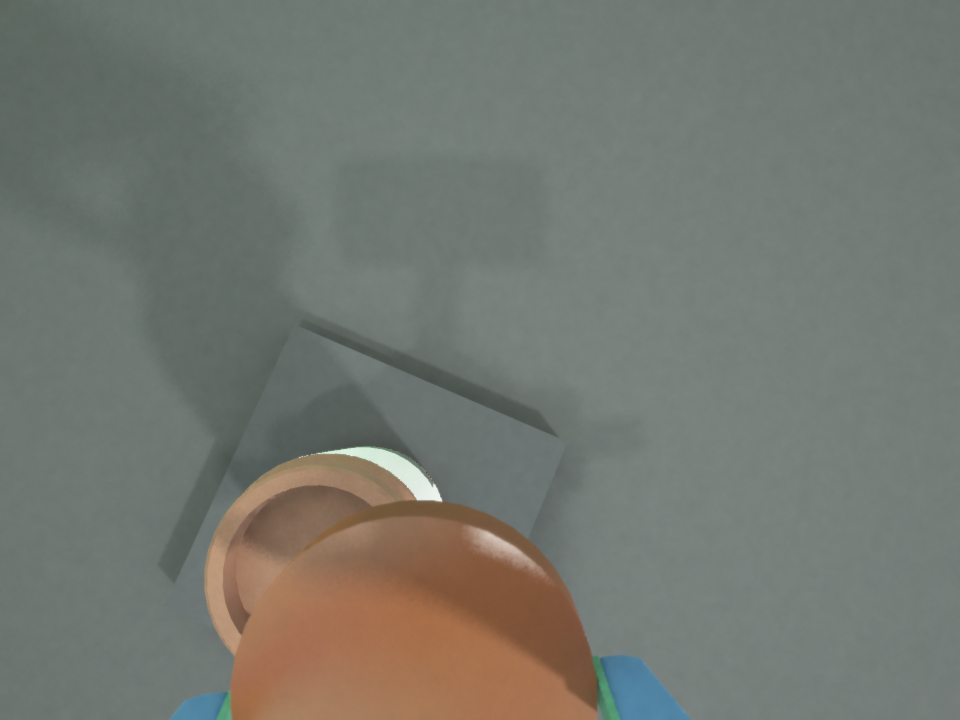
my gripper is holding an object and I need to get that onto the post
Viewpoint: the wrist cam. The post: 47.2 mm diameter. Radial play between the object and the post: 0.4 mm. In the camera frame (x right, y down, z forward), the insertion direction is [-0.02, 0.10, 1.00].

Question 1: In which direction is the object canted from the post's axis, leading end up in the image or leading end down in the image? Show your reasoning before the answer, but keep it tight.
Leading end at (421,663)
10 mm back along its center line: (414,692)
If it were straight, that would be at (417,685)
The difference has a component of 7.2 px down in the image
At about 7.12 px/mm, that's 7.2 / 7.12 = 1.0 mm
Its tail end leans asin(1.0 / 10) = 6° that way, so its leading end points up in the image
Answer: Up

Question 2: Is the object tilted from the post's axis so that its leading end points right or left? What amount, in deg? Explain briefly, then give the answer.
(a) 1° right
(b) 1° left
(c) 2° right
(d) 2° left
Leading end at (421,663)
10 mm back along its center line: (414,692)
If it were straight, that would be at (417,685)
The difference has a component of 2.4 px left
At about 6.86 px/mm, that's 2.4 / 6.86 = 0.3 mm
Its tail end leans asin(0.3 / 10) = 2° that way, so its leading end points right
Answer: c

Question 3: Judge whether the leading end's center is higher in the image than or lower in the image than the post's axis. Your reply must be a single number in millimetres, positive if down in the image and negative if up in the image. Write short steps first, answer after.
Leading end at (421,663), post at (313,576)
Gap along the axis ≈ 39.3 mm
Pushed straight on, it lands at (432,604)
Its miss has a component of 28.5 px down in the image
Scale that way ≈ 4.78 px/mm
Offset = 28.5 / 4.78 = 6.0 mm
Answer: 6.0
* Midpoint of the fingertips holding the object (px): (416,684)
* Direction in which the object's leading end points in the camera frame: [0.02, 0.00, 1.00]
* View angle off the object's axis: 24°
